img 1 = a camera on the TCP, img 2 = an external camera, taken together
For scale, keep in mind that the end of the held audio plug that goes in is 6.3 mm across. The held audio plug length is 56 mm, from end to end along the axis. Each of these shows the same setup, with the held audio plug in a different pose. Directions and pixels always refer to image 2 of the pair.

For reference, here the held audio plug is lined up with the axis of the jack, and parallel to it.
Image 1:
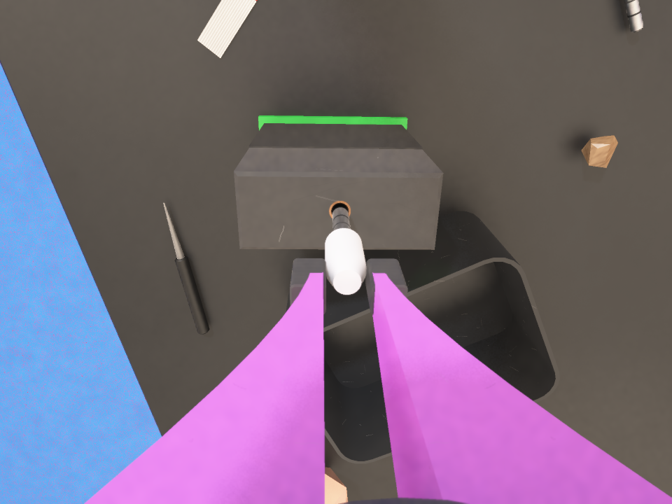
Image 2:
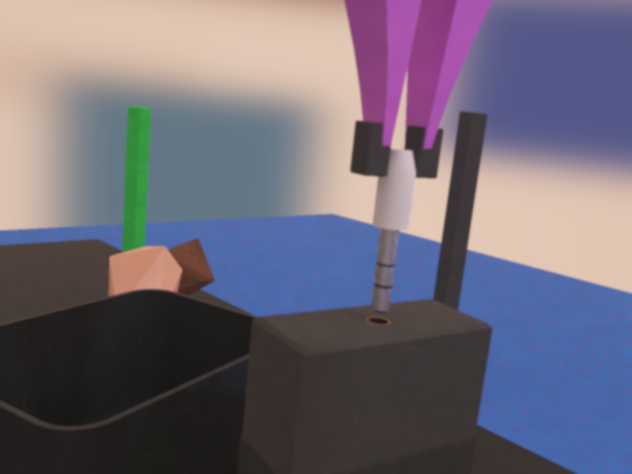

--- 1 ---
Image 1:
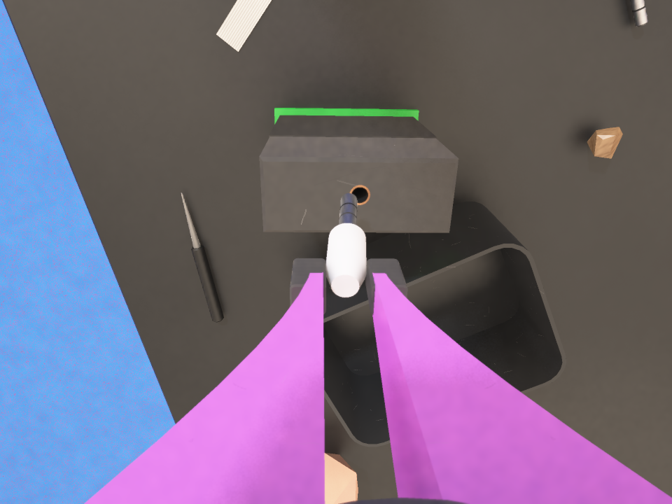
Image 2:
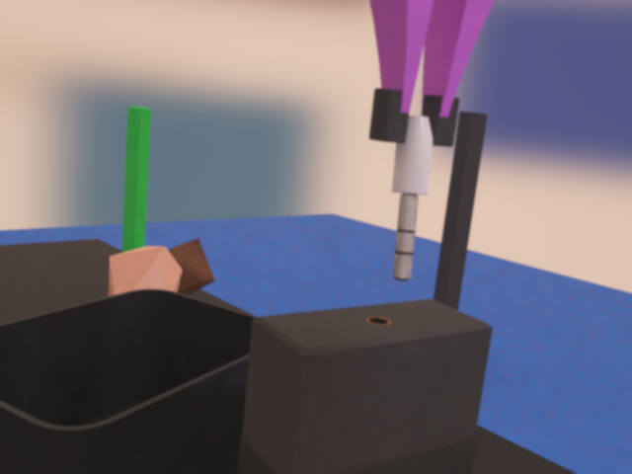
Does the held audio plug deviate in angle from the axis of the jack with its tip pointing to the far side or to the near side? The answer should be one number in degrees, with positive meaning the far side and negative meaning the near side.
-8
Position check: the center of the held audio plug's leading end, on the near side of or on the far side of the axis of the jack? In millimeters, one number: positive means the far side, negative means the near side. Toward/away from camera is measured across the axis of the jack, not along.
1.3
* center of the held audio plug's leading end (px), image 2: (401, 280)

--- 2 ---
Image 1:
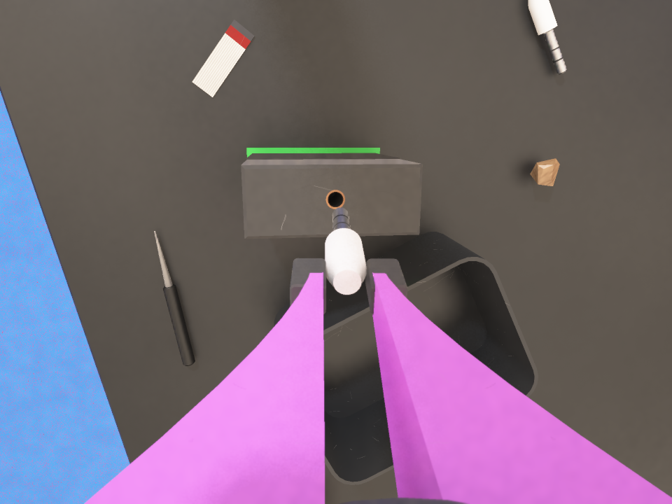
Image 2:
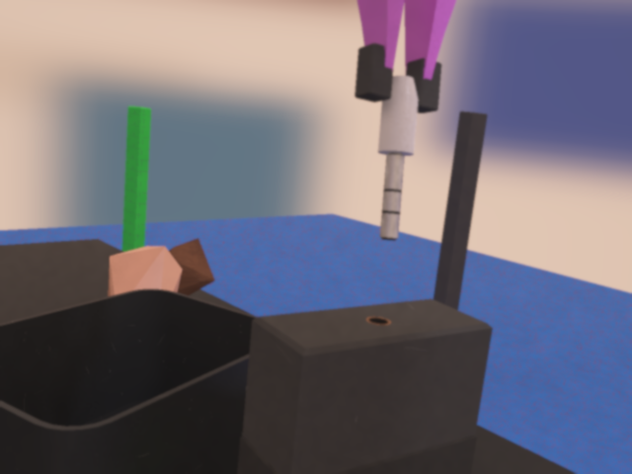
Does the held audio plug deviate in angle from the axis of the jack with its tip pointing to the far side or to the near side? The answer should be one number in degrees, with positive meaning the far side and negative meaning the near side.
-11
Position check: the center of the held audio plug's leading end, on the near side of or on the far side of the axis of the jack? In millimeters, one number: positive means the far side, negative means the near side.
2.5
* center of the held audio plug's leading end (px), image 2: (388, 240)

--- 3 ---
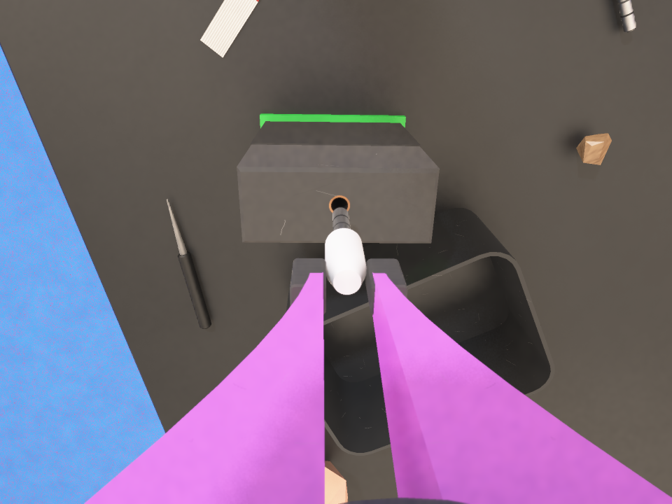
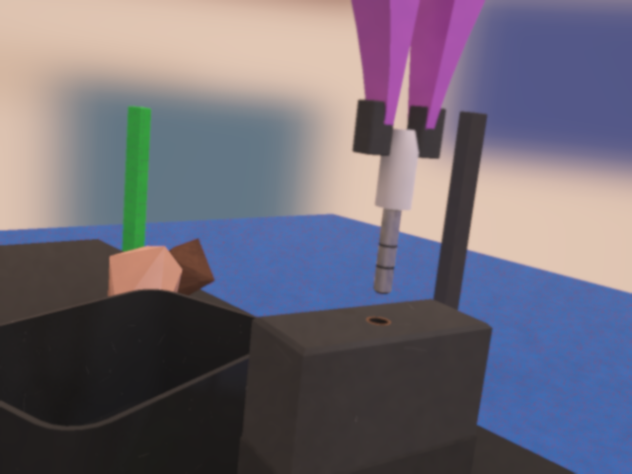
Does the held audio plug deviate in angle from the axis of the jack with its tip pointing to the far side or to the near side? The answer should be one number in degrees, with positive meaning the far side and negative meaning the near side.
0
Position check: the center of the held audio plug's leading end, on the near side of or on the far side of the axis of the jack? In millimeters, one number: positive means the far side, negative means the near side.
0.0
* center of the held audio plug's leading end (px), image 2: (381, 292)

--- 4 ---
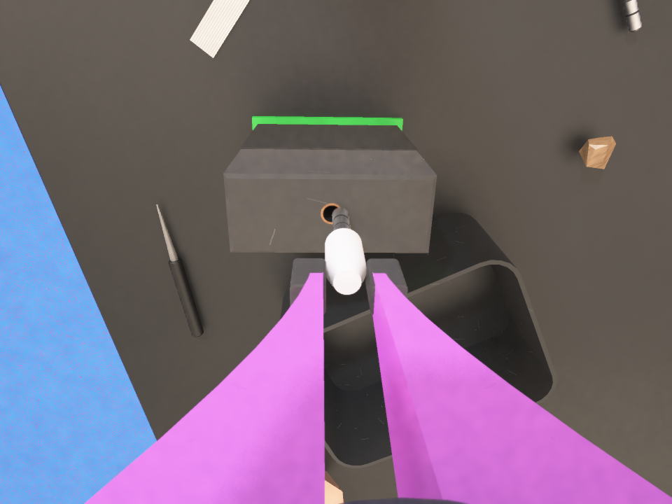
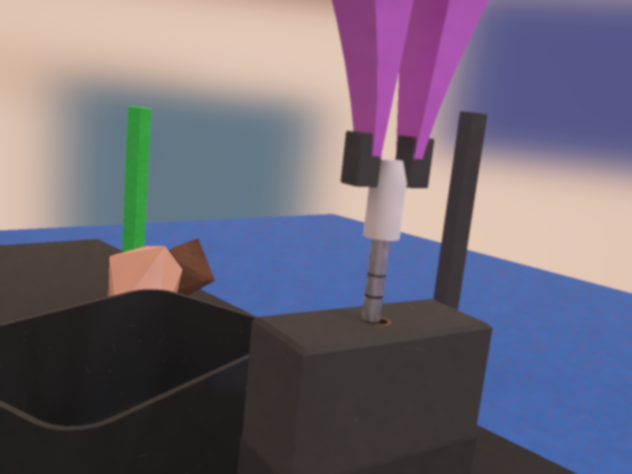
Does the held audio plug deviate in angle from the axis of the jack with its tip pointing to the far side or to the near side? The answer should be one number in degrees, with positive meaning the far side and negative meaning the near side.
0
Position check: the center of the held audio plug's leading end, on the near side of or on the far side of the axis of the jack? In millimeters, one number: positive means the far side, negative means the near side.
-2.0
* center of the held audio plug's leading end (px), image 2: (370, 321)
